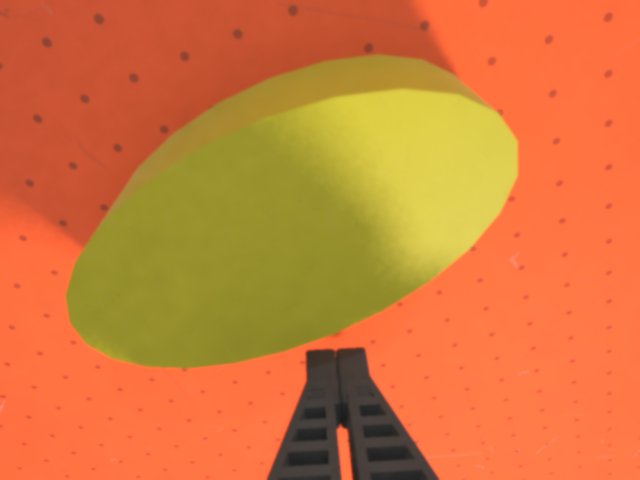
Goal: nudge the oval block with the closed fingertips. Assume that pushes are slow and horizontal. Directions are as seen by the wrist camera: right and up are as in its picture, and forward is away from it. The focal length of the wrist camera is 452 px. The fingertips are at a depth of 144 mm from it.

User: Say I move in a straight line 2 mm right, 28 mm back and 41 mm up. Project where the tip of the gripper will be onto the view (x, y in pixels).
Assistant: [345, 229]

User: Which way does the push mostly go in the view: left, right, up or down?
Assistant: up

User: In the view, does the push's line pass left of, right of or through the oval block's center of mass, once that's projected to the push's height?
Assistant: Right of it

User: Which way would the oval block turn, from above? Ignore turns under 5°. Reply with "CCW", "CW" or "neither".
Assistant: CCW
